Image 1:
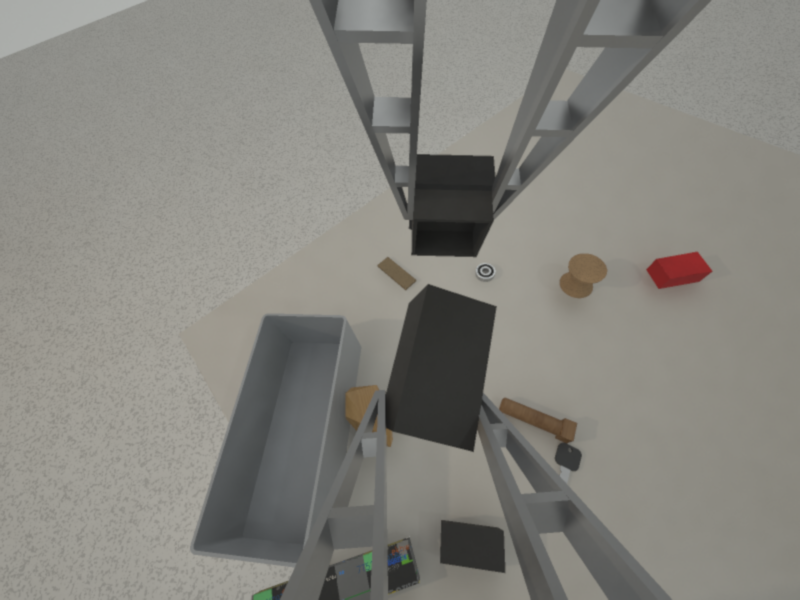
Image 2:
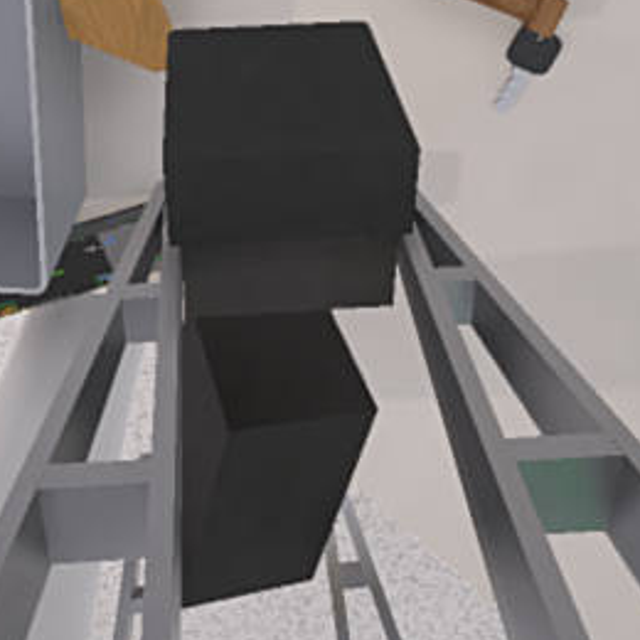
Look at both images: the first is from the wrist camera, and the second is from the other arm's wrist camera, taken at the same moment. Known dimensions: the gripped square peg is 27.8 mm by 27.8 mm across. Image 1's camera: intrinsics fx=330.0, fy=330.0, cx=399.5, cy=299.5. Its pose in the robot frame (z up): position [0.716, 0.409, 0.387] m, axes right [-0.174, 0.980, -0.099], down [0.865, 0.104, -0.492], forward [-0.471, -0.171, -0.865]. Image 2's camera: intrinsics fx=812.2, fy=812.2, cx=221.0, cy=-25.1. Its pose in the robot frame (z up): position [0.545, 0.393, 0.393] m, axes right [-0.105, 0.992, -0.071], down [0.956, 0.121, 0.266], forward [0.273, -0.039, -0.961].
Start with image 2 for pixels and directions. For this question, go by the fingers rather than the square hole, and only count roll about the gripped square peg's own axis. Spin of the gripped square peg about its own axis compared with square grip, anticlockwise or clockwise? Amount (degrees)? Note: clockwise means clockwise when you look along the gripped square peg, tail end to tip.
clockwise, 14°

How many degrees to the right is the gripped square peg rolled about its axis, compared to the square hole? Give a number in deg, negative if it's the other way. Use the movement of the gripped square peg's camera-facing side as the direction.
+14

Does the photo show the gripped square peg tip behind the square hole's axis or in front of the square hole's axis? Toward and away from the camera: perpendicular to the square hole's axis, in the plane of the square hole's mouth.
behind

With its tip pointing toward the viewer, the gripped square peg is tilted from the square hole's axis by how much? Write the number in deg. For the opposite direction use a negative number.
-1
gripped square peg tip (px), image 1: (449, 304)
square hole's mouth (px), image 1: (448, 240)
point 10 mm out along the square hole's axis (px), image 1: (448, 260)
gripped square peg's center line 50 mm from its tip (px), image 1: (422, 432)
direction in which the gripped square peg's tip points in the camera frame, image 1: [0.24, -0.92, 0.32]
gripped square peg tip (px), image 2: (278, 351)
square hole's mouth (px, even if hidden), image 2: (279, 236)
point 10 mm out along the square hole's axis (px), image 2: (279, 281)
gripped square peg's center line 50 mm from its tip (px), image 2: (229, 517)
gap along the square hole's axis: 29 mm
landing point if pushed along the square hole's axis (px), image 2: (278, 230)
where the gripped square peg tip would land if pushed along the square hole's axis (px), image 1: (447, 241)
